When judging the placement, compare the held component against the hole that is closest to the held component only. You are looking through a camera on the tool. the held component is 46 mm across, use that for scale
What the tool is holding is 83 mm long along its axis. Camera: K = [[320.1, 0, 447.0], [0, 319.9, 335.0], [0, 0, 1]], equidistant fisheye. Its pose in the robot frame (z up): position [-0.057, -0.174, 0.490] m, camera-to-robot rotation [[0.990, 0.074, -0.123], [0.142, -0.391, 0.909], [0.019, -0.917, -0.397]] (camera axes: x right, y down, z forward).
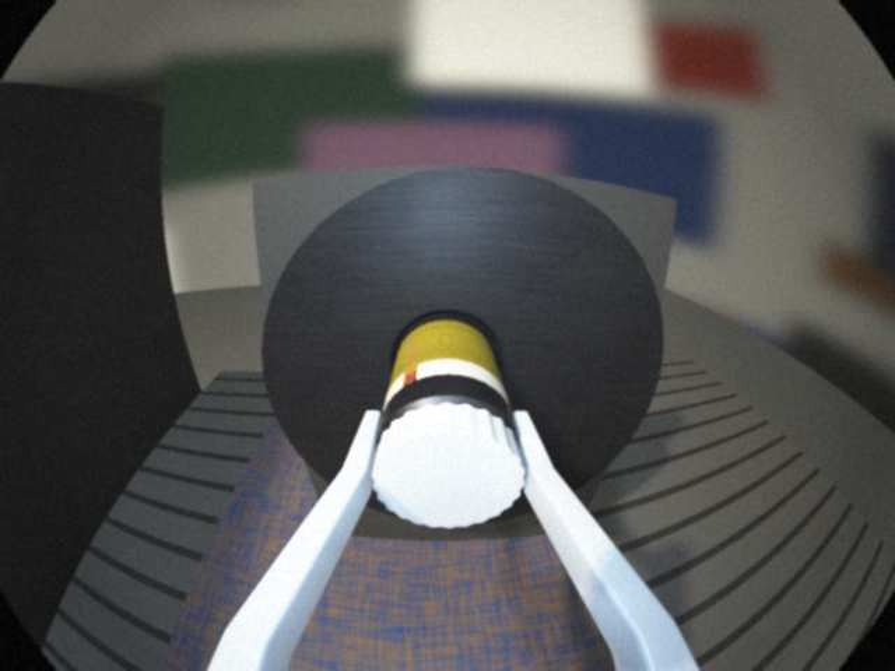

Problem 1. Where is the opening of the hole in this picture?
(447, 364)
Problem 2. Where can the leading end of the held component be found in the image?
(445, 355)
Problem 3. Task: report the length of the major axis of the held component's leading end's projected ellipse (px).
83 px
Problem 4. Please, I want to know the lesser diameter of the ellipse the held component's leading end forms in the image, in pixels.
74 px
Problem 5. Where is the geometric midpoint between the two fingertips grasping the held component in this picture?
(447, 425)
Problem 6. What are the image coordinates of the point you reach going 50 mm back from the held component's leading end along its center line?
(446, 417)
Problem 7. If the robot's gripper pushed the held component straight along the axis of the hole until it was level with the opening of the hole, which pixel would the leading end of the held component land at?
(445, 355)
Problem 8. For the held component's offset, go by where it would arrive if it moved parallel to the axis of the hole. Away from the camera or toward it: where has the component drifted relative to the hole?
Toward it
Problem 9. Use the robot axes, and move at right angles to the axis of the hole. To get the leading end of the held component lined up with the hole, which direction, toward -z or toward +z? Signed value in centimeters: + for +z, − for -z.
-0.48
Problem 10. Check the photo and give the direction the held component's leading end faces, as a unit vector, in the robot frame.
[-0.16, 0.99, 0.00]
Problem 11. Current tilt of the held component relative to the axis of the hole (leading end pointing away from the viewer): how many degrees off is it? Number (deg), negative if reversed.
0
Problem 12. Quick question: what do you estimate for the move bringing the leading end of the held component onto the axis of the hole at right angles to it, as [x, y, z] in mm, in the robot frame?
[1.1, 0.2, -4.8]
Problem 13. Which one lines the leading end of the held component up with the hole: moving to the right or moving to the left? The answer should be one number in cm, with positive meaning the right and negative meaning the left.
0.08
